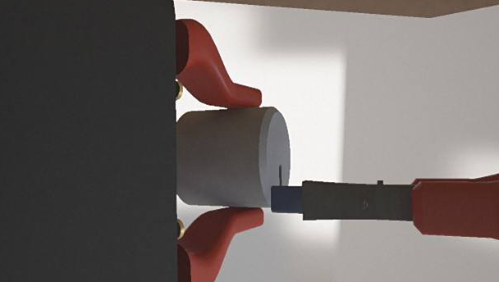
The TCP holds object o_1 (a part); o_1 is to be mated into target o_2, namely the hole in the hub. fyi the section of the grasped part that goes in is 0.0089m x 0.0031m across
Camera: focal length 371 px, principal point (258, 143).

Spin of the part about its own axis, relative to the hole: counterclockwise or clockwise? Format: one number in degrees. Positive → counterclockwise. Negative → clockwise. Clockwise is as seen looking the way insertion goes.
0.0

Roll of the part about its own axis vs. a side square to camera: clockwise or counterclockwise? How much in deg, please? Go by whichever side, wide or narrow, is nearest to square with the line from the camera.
7.1 deg counterclockwise

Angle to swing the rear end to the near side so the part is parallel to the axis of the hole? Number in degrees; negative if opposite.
0.0

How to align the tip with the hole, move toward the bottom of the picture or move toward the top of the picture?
up

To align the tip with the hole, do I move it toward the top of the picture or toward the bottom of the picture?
up

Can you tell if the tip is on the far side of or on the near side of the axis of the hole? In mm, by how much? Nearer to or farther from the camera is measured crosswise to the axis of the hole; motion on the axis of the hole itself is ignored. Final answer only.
11 mm to the near side

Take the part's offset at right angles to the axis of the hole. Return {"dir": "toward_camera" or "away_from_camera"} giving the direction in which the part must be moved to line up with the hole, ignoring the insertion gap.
{"dir": "away_from_camera"}

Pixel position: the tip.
(272, 199)

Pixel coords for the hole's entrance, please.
(280, 177)

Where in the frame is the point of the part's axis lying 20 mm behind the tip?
(333, 200)

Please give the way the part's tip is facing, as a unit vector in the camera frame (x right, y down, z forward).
[-0.95, 0.02, 0.32]

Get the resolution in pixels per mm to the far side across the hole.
0.7

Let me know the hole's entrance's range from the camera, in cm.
13.4 cm

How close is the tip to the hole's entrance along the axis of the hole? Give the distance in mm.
0 mm

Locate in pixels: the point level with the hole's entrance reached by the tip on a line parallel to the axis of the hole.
(271, 199)
